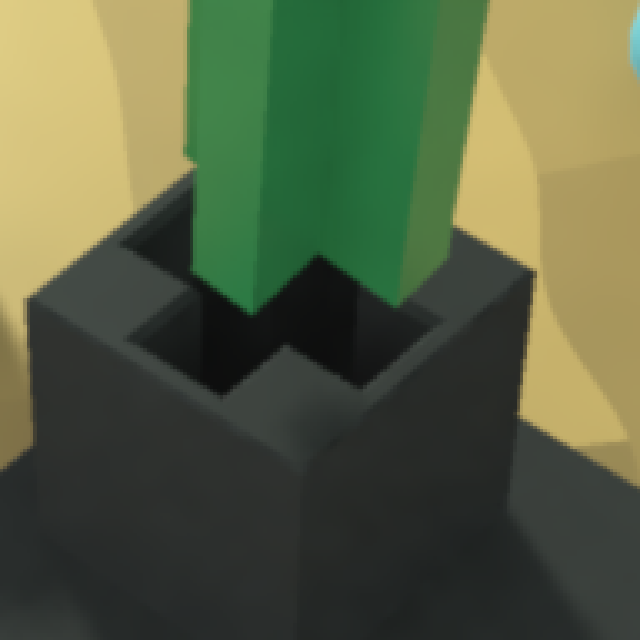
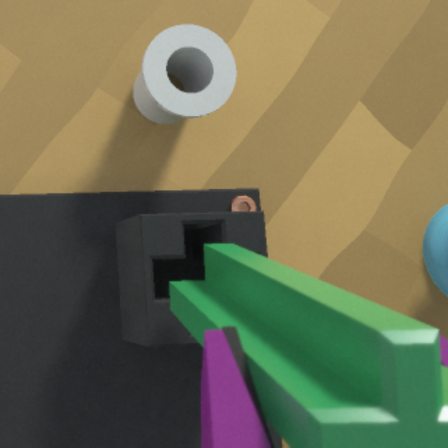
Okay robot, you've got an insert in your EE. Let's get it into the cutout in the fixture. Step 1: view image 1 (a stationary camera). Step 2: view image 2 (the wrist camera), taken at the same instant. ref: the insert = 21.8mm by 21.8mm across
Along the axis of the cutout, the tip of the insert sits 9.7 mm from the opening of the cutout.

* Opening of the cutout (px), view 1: (279, 282)
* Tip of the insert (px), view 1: (313, 215)
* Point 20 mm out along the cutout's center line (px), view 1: (285, 88)
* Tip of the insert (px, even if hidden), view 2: (219, 293)
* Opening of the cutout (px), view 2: (207, 277)
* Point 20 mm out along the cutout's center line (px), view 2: (235, 275)
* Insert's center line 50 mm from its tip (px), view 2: (280, 338)
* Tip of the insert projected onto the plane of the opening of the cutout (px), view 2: (206, 293)
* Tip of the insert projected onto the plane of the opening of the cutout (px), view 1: (309, 306)
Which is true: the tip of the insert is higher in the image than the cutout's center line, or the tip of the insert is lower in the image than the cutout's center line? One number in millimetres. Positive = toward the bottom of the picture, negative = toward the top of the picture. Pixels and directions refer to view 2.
4
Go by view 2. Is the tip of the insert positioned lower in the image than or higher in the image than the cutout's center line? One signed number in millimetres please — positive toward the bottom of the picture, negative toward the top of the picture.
4
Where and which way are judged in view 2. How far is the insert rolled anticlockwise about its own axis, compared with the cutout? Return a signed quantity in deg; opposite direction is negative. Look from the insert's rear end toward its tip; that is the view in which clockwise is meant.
0
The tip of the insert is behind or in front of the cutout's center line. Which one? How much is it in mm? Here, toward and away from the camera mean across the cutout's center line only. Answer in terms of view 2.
In front, 1 mm
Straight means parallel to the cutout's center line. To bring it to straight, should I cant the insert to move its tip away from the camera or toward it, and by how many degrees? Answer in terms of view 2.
Tip toward the camera, 7°
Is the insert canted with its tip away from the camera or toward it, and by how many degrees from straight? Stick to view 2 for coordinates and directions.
Tip away from the camera, 7°
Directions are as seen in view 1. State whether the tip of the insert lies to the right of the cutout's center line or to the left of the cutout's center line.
Right
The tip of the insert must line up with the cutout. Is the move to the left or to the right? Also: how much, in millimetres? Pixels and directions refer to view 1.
Left, 2 mm
